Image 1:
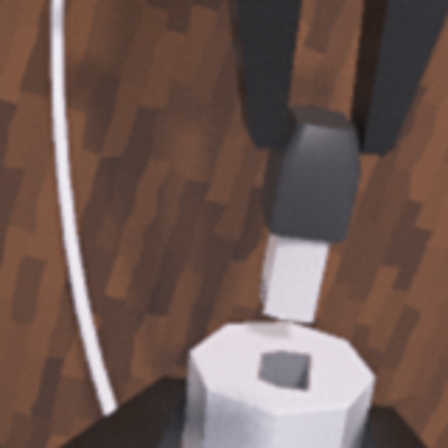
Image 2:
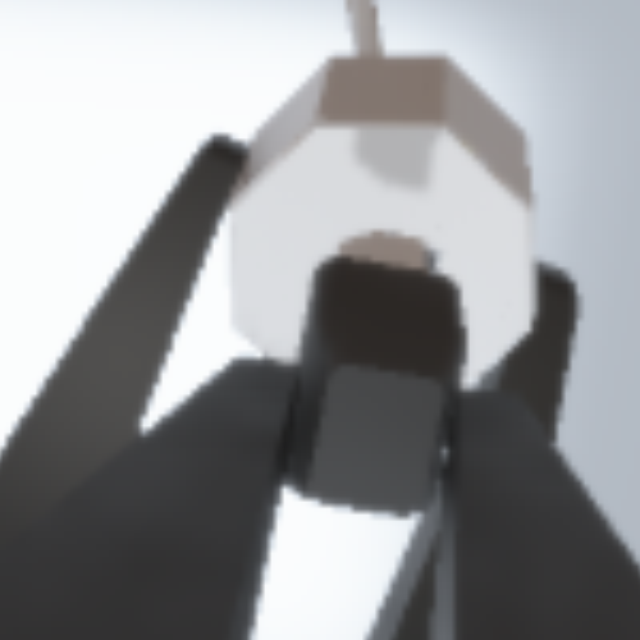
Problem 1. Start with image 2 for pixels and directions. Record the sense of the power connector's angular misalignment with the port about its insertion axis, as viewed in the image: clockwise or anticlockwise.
anticlockwise
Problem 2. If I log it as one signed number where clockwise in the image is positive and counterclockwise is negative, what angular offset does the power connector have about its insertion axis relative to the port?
-11°
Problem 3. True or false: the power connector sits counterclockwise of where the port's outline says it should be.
True.
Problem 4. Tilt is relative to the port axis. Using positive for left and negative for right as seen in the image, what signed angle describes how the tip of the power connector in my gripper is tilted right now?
3°
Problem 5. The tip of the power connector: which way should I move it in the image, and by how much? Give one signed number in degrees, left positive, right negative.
-3°
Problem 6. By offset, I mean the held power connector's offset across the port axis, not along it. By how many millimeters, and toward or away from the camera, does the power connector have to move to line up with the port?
4.4 mm away from the camera.
